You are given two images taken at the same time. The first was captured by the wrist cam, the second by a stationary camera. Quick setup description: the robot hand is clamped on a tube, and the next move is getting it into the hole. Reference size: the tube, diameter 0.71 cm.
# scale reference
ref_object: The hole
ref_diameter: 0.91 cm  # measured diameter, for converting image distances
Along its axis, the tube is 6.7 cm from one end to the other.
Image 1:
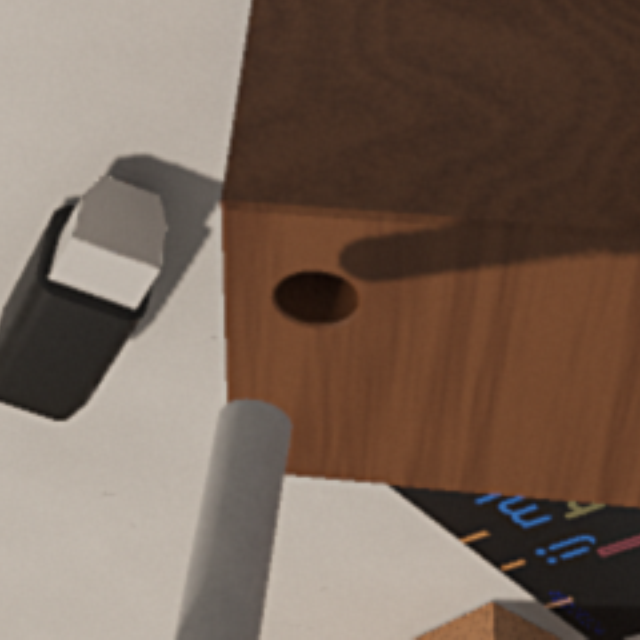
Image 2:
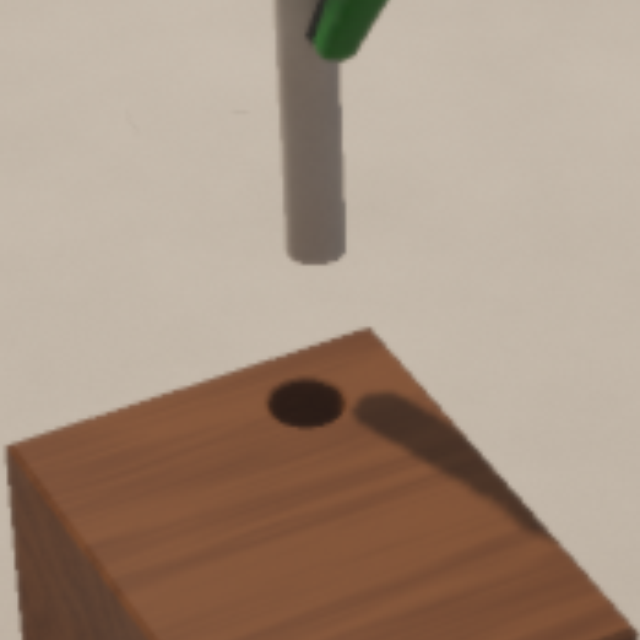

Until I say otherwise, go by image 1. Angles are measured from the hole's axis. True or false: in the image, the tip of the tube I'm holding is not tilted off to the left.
True
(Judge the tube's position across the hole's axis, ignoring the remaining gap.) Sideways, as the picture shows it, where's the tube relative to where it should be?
Too far left
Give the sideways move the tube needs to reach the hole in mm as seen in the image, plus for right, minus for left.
+5 mm
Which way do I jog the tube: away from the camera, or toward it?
away
